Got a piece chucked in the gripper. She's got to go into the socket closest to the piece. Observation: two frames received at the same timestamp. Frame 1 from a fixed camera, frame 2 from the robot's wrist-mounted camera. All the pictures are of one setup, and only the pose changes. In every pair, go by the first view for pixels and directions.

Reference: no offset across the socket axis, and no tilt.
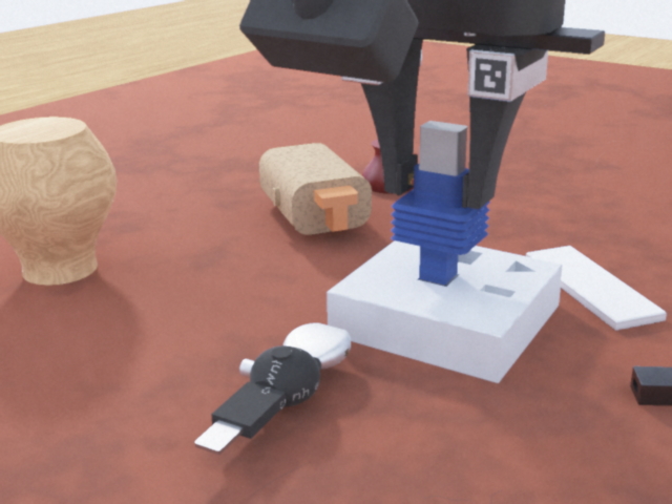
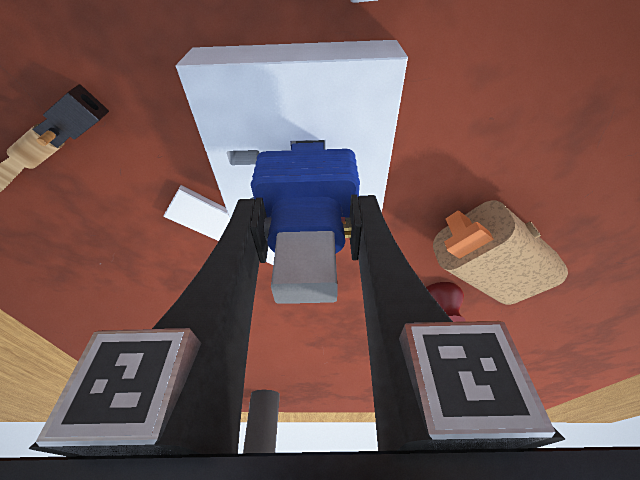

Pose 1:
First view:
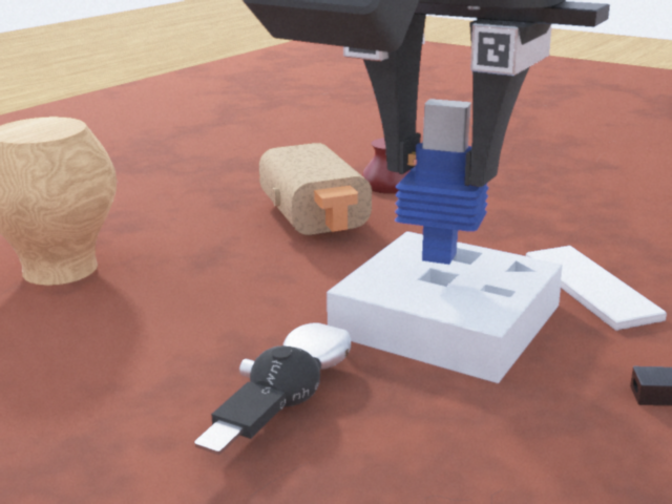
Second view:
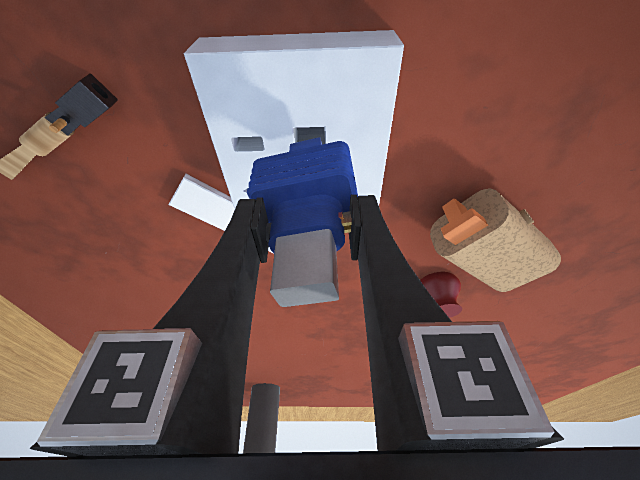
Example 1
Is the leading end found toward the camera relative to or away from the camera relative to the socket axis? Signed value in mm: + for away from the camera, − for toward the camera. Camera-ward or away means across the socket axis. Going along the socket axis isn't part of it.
-0.3
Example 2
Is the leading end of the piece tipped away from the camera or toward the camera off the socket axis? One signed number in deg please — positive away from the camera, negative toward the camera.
-2
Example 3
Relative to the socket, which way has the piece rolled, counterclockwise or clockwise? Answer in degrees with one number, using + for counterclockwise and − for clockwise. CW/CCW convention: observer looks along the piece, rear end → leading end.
12
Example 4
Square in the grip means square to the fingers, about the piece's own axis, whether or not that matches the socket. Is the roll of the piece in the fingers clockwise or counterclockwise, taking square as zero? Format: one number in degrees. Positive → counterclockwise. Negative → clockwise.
12
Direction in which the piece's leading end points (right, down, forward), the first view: [-0.01, 0.92, 0.38]
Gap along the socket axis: 9.3 mm
